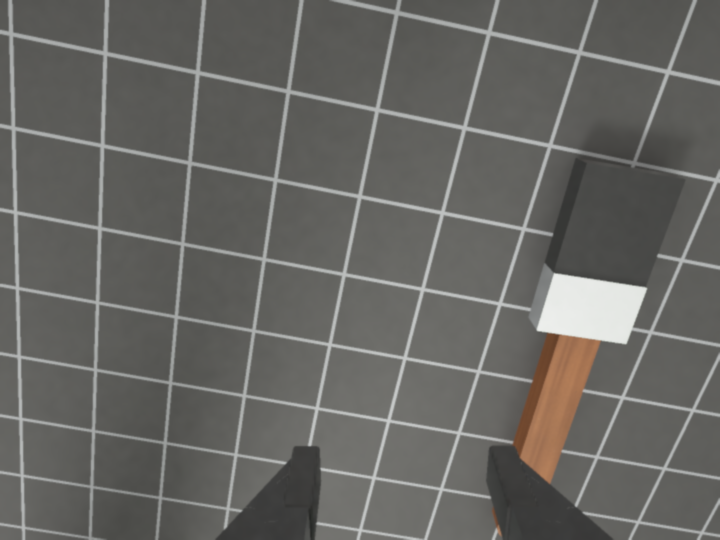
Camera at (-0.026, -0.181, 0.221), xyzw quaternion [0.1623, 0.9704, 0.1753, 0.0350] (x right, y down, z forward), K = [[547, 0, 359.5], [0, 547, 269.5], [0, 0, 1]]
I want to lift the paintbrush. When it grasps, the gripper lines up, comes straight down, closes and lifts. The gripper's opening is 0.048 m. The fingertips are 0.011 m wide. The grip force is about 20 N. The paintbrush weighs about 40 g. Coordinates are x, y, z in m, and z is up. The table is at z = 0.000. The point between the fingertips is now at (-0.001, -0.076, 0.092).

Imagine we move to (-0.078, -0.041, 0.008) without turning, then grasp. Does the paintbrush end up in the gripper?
Yes.
